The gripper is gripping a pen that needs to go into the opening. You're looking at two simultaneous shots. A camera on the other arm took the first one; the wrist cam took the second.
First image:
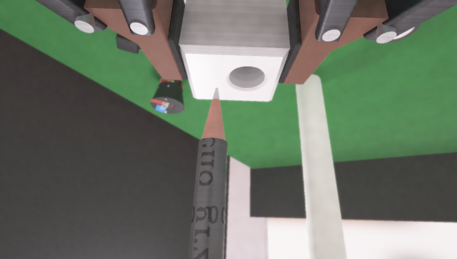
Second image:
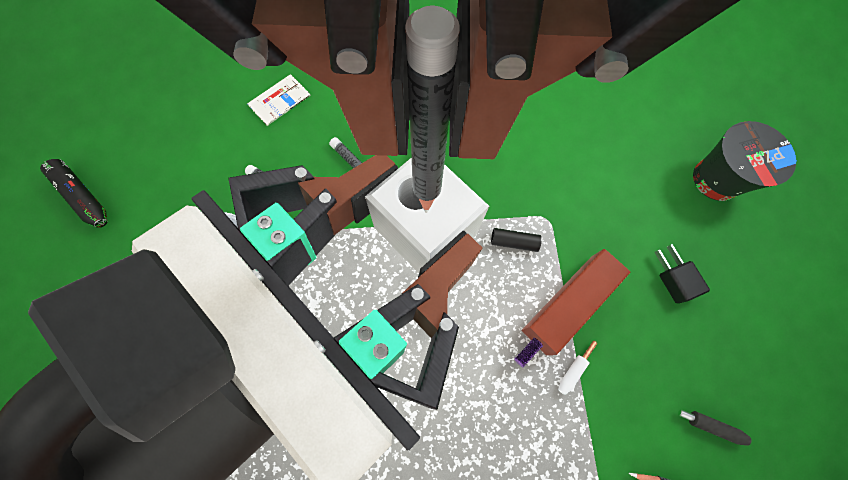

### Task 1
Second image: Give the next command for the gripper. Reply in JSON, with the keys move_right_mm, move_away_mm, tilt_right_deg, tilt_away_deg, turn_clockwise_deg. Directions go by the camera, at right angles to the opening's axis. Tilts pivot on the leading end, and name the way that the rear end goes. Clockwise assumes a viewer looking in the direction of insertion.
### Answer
{"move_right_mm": -4.4, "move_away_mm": 11.9, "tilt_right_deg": 1, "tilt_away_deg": 0, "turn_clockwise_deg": 0}
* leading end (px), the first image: (216, 88)
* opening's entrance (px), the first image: (246, 79)
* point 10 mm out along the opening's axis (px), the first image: (246, 101)
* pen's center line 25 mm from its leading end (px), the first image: (212, 153)
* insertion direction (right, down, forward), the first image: [0.04, -0.92, 0.39]
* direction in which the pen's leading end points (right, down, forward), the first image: [0.03, -0.92, 0.39]
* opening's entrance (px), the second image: (415, 192)
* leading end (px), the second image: (426, 212)
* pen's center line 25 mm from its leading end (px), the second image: (427, 182)
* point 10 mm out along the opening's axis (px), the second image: (415, 181)
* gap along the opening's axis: 8 mm
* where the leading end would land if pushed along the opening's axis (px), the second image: (425, 219)
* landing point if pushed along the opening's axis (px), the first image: (218, 70)
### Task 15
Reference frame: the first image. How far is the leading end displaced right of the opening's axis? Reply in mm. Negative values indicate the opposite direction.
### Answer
-12
